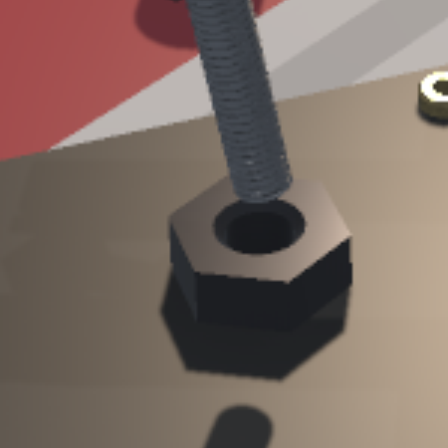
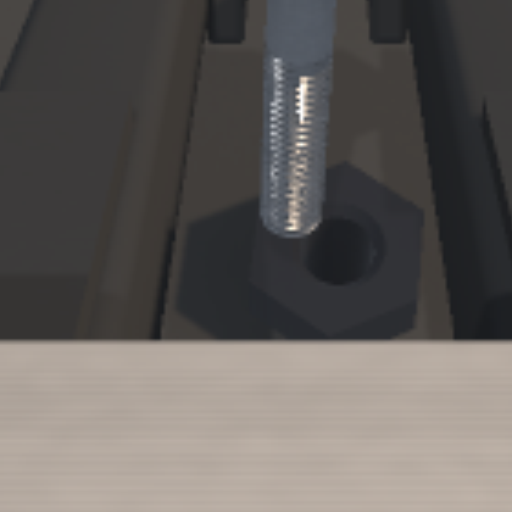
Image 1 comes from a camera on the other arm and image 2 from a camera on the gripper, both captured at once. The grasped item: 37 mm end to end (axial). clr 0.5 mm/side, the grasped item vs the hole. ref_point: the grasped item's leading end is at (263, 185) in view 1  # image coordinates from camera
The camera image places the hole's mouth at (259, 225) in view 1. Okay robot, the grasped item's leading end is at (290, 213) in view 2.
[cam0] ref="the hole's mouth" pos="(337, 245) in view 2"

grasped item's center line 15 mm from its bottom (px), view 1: (226, 33)
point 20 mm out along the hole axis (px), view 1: (251, 29)
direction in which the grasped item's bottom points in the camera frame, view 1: [0.13, 0.82, 0.55]
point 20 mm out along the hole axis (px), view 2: (347, 118)
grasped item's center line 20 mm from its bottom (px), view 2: (299, 39)
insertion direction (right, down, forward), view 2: [-0.02, 0.64, 0.76]
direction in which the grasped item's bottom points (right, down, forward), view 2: [-0.04, 0.76, 0.65]
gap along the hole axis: 7.3 mm
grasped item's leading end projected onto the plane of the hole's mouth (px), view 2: (289, 256)
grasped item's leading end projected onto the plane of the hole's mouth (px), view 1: (266, 255)
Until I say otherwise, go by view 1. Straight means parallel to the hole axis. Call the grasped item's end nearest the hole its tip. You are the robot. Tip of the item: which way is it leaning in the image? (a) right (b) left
a
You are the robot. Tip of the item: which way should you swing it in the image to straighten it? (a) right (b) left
b
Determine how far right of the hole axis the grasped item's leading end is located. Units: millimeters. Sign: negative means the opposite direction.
0.5
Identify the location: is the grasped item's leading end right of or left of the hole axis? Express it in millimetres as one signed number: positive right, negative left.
0.5
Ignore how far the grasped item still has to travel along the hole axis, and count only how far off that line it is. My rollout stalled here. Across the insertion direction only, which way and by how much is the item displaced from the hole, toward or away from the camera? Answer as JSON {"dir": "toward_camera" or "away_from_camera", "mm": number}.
{"dir": "toward_camera", "mm": 4.0}
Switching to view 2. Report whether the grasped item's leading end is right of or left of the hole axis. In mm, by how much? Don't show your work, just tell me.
left, 3.9 mm
